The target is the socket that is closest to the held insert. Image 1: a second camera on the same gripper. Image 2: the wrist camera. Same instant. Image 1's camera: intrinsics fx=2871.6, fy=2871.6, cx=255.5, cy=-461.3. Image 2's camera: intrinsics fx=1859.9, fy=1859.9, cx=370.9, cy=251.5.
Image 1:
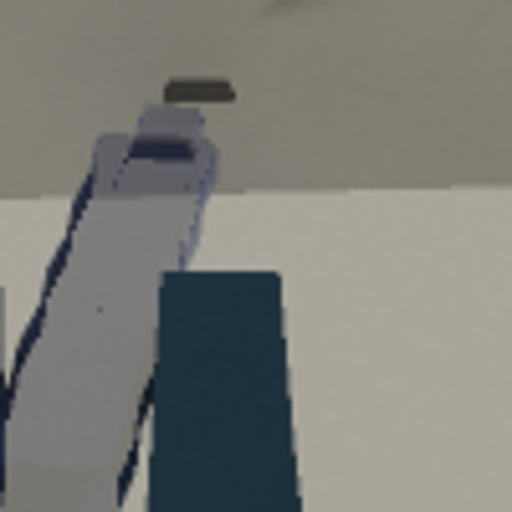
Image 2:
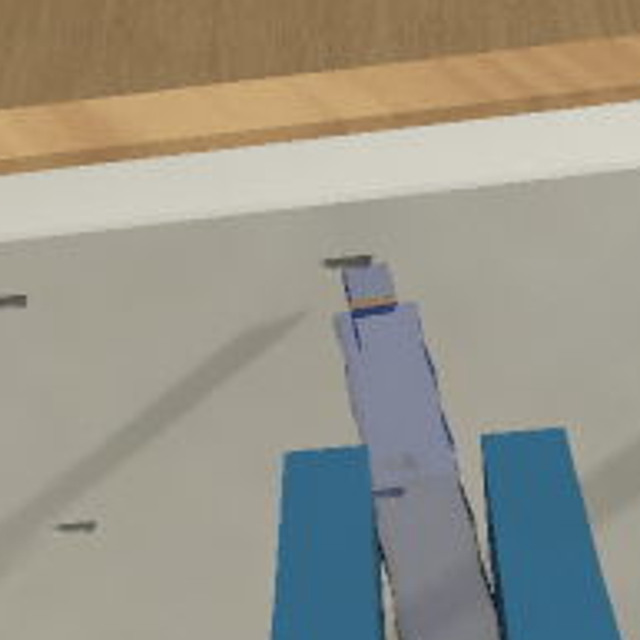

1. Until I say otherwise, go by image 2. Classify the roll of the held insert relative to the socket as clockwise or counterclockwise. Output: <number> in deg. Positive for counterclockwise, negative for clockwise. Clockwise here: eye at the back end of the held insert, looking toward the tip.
-2
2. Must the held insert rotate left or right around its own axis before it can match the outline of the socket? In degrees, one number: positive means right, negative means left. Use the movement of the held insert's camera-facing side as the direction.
-2
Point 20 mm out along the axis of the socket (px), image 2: (356, 434)
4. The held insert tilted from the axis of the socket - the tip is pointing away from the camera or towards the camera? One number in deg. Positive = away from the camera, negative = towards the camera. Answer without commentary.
0
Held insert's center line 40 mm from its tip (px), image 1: (50, 480)
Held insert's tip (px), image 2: (364, 269)
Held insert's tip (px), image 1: (172, 113)
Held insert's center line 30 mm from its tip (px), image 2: (427, 538)
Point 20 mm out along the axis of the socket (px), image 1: (189, 246)
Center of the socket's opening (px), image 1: (198, 91)
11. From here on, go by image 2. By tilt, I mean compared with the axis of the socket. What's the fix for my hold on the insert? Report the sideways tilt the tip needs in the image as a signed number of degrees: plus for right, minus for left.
6°
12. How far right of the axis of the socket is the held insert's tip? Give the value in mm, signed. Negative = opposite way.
1
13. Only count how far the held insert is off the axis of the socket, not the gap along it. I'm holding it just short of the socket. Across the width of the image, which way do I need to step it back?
To the left.
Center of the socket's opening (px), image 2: (347, 264)
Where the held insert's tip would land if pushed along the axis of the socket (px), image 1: (173, 101)
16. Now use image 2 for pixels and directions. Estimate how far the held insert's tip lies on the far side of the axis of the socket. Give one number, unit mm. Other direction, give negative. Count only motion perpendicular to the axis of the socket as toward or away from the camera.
-1
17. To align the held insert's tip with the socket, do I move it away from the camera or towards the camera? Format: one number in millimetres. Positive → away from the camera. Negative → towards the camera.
1
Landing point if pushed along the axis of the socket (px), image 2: (363, 256)
